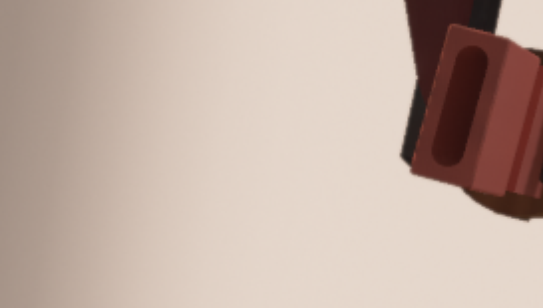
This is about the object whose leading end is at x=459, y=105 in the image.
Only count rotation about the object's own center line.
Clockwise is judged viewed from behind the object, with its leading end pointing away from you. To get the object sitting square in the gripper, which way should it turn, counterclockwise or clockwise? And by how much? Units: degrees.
5° clockwise

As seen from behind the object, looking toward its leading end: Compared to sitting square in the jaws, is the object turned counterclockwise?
yes

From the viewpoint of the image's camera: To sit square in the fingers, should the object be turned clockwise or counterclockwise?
counterclockwise
